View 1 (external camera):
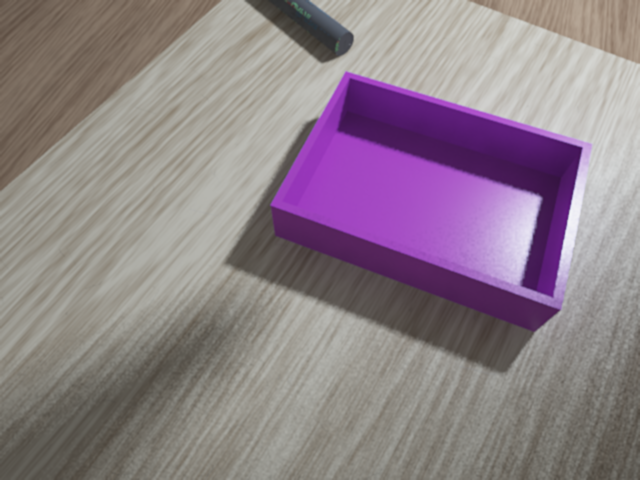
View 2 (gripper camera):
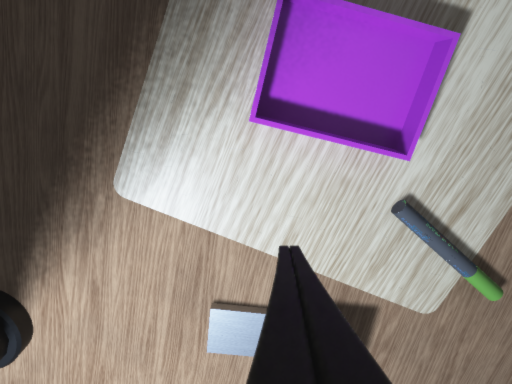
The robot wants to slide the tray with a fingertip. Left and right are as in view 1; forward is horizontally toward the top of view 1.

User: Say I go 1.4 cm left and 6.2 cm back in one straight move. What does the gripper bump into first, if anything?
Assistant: Nothing
